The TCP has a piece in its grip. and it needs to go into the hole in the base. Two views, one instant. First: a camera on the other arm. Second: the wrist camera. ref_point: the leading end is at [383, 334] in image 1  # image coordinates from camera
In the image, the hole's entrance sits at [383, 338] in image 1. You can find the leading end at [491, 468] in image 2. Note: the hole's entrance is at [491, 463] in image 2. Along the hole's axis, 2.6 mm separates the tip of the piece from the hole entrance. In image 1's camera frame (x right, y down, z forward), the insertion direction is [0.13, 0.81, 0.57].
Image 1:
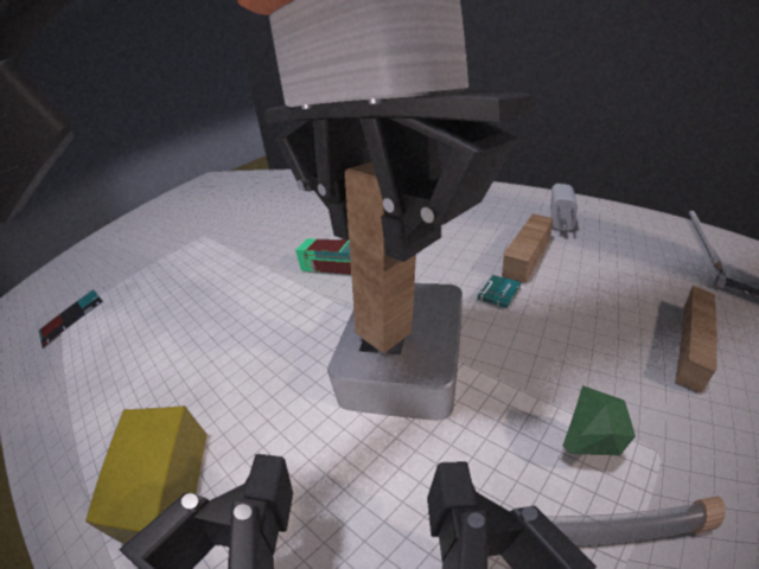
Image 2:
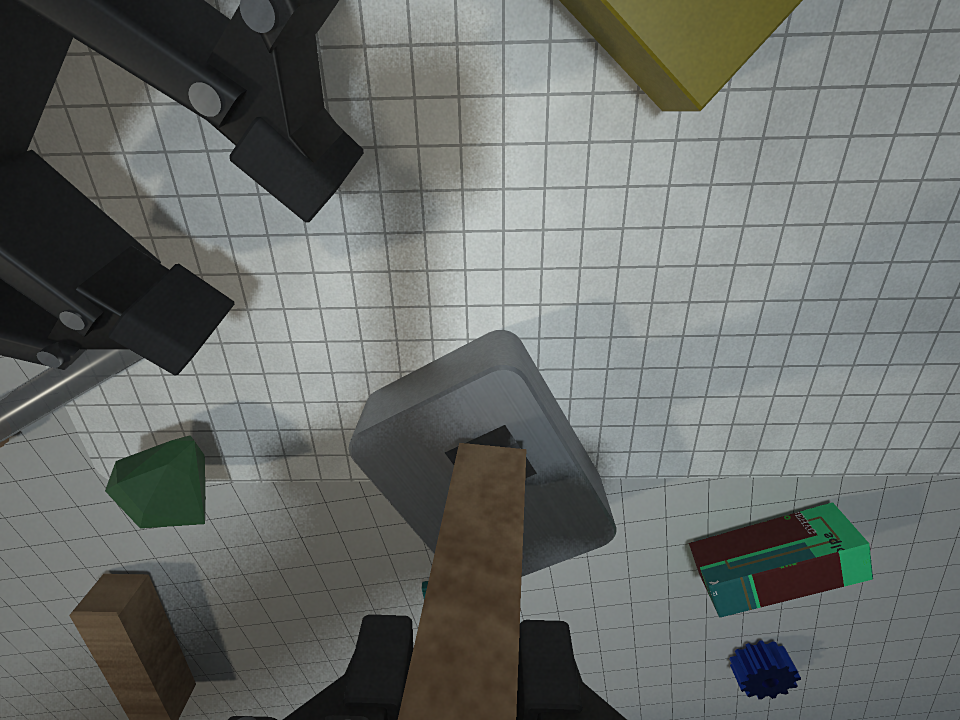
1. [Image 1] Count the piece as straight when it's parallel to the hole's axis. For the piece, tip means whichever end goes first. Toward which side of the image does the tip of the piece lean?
Left
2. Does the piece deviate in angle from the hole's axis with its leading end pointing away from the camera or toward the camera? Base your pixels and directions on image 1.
away
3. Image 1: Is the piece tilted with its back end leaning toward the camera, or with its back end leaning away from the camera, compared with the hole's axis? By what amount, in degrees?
toward, 2 degrees
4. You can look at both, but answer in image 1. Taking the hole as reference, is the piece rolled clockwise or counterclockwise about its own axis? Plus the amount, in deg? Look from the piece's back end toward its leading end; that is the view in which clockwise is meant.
clockwise, 32 degrees
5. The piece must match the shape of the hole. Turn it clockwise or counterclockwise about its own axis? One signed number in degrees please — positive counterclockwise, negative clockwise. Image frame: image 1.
32
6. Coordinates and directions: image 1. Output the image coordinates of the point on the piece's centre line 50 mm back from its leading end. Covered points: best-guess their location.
[383, 241]
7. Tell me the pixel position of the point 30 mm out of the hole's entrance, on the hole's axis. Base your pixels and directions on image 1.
[376, 287]
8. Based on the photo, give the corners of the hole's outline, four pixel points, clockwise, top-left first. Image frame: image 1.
[368, 323], [408, 325], [400, 354], [358, 351]
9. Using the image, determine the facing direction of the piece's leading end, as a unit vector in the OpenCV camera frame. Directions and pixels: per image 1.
[0.02, 0.80, 0.60]
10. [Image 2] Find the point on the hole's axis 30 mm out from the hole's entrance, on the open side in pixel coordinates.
[492, 543]
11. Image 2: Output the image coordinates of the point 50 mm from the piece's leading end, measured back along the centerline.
[469, 640]
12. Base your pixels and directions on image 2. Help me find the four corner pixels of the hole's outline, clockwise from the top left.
[444, 452], [505, 424], [537, 473], [478, 498]
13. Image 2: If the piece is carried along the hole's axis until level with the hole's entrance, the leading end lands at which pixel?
[491, 463]
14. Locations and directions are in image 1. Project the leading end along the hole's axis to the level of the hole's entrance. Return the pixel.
[383, 338]
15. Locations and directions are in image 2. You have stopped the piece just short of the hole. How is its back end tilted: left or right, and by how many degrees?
Left, 6°
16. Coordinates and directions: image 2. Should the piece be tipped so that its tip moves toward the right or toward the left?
Its tip should move toward the left.
